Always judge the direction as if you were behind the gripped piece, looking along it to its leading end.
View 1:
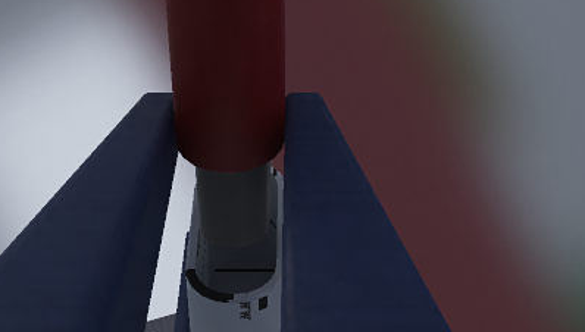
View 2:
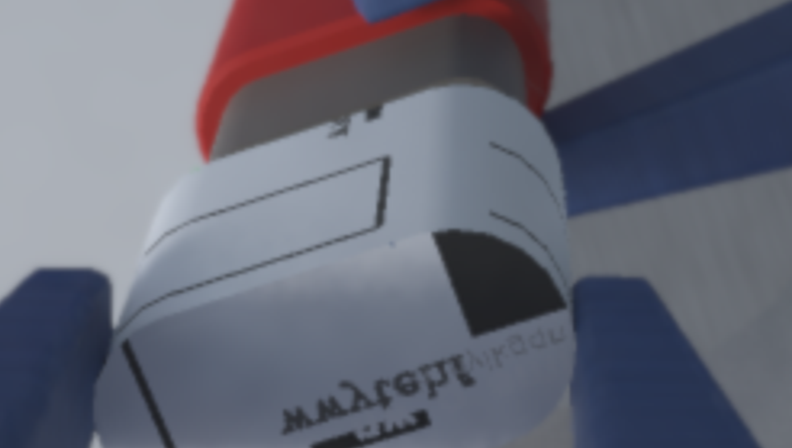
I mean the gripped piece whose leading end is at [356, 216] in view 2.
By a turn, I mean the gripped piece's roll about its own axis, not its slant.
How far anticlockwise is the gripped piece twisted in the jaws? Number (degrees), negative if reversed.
20
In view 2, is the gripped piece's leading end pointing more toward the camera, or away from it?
away
